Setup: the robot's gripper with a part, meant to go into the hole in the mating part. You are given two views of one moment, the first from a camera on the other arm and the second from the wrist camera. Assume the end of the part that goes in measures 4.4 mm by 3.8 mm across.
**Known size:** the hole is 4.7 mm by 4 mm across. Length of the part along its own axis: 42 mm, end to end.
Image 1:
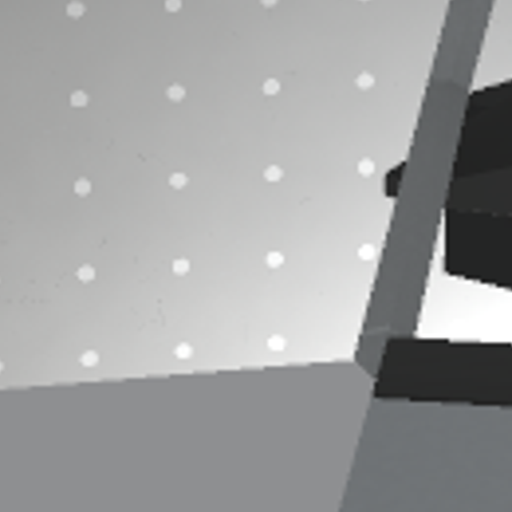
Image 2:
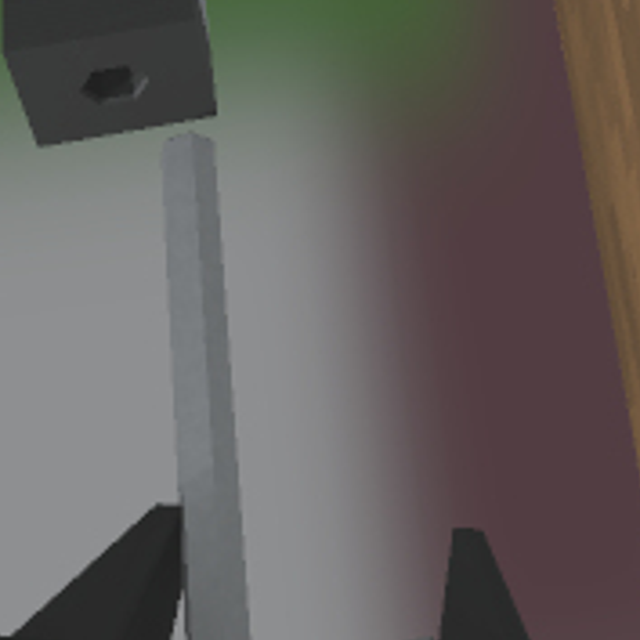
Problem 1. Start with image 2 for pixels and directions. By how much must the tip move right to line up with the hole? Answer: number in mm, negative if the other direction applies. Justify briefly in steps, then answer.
Tip at x=187, y=144, hole at x=114, y=85
Gap along the axis ≈ 1.6 mm
Pushed straight in, it lands at x=185, y=126
Its miss has a component of 68.0 px right
Scale that way ≈ 13.22 px/mm
Offset = 68.0 / 13.22 = 5.1 mm
So: -5.1
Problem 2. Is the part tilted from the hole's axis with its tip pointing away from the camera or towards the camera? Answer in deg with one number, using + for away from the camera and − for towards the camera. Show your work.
If it were straight, the part would be seen about 59° from end-on
It's seen about 61° from end-on
Its rear end leans 61 - 59 = 2° away from the camera, so its tip points towards the camera
So: -2
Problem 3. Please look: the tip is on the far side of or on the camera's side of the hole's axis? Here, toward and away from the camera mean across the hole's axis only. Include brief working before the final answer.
Image 2: tip at x=187, y=144, hole at x=114, y=85
Image 1: tip at x=382, y=354, hole at x=484, y=431
Let g be the gap along the axis, d the offset away from image 2's camera, and s the offset to the right in image 2
s ≈ 5.1 mm
In image 2 it looks 5.0 mm out along the axis: 0.84 g + 0.55 d - 0.01 s = 5.0
In image 1 it looks -8.0 mm across the axis (right is positive): -0.96 d - 0.27 s = -8.0
Solving: g = 1.5 mm, d = 6.9 mm
So: Far side
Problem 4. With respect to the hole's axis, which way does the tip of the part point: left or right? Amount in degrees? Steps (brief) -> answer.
Tip at x=187, y=144
30 mm back along its center line: x=212, y=553
If it were straight, that would be at x=224, y=546
The difference has a component of 12.6 px left
At about 15.34 px/mm, that's 12.6 / 15.34 = 0.8 mm
Its rear end leans asin(0.8 / 30) = 2° that way, so its tip points right
So: 2° right
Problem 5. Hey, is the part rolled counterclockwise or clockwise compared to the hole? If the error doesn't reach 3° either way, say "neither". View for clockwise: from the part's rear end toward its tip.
Counterclockwise
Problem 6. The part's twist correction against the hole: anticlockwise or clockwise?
The twist correction is clockwise.
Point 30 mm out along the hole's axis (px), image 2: x=139, y=491
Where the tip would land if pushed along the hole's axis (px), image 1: x=378, y=368
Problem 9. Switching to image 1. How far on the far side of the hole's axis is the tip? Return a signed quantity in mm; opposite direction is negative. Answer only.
-2.8
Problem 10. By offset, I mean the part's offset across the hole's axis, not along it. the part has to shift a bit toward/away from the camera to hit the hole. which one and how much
away, 2.8 mm
